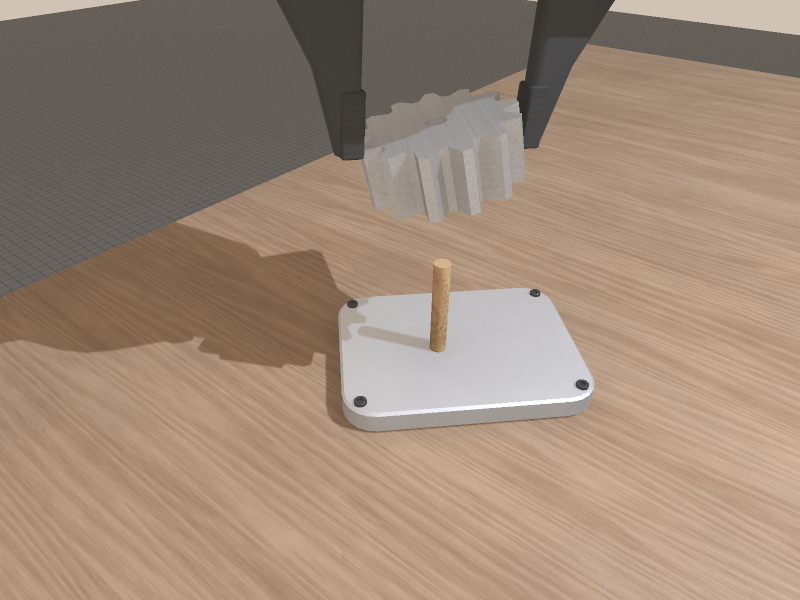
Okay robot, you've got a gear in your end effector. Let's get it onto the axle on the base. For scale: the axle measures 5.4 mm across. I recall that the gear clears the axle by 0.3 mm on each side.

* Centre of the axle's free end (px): (442, 263)
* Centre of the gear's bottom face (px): (445, 180)
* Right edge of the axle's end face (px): (451, 263)
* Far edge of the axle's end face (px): (442, 258)
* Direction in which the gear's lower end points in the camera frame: [0.19, 0.77, 0.61]
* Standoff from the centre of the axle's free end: 25 mm
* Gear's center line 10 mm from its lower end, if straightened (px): (447, 146)
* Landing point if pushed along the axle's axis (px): (441, 254)
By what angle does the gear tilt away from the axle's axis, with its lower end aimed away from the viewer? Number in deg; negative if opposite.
3
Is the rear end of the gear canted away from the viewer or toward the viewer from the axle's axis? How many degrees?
3 degrees toward
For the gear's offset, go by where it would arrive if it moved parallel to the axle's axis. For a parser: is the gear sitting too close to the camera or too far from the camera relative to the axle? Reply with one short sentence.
It is too far from the camera.
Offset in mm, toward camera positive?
-5 mm
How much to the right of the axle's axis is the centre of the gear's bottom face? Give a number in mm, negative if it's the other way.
0
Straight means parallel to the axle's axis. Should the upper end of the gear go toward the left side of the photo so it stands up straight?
No
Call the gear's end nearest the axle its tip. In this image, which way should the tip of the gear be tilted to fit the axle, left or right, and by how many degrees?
Left, 11 degrees
